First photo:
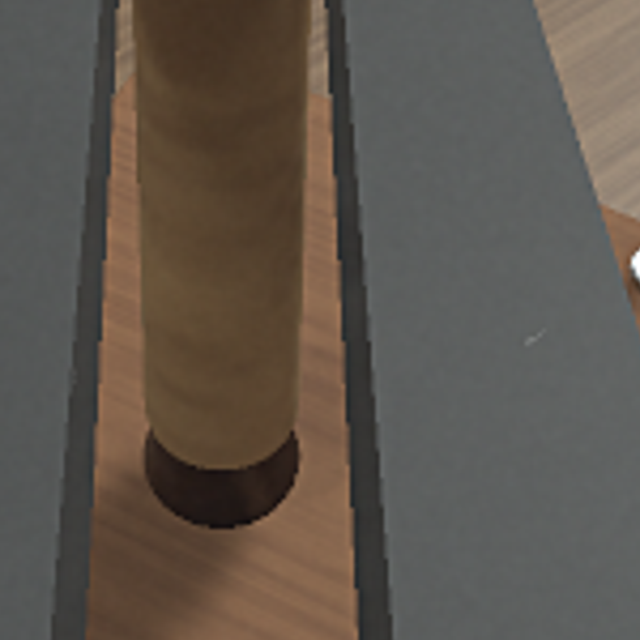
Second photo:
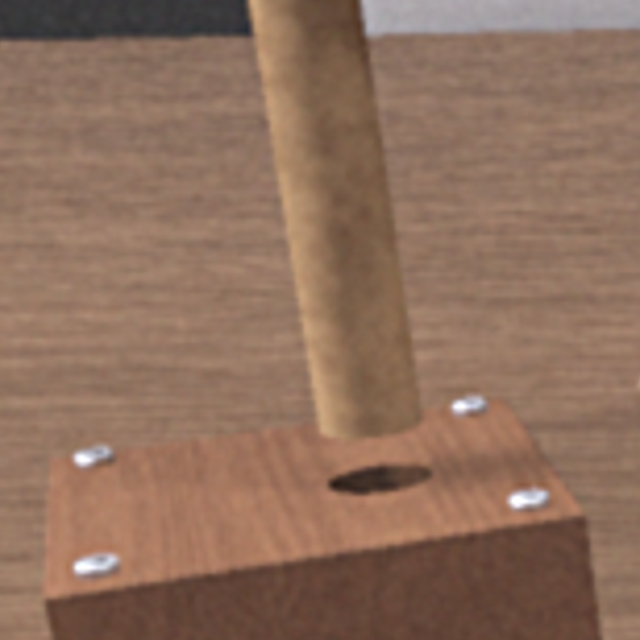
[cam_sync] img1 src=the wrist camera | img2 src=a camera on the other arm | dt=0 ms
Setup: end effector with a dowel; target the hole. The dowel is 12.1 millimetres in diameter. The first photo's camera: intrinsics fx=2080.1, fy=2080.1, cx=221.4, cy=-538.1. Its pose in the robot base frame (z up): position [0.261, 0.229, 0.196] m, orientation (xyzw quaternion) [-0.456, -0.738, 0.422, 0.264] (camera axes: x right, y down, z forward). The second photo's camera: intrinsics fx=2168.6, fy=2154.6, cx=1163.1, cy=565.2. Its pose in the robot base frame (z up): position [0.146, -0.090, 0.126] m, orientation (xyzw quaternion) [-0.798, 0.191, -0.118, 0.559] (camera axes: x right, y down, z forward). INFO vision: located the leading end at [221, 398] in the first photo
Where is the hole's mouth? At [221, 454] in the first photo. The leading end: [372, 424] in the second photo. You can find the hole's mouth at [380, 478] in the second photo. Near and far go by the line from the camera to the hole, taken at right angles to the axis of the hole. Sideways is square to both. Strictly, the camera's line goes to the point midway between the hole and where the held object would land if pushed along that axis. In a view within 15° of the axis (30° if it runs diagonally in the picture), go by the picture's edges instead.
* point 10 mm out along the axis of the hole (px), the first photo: [222, 373]
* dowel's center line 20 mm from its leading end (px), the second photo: [347, 265]
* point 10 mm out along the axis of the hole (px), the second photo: [368, 401]
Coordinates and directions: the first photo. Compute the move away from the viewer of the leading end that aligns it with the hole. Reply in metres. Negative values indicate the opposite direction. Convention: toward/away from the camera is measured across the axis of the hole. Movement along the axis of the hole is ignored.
0.0000
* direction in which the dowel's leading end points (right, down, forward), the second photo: [0.02, 0.94, 0.35]
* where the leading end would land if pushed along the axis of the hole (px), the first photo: [221, 454]
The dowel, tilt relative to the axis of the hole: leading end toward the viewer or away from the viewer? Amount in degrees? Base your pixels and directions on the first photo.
0 deg
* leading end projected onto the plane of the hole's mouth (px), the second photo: [380, 478]
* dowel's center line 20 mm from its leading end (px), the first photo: [221, 223]
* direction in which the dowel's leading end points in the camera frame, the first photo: [0.00, 0.86, 0.51]
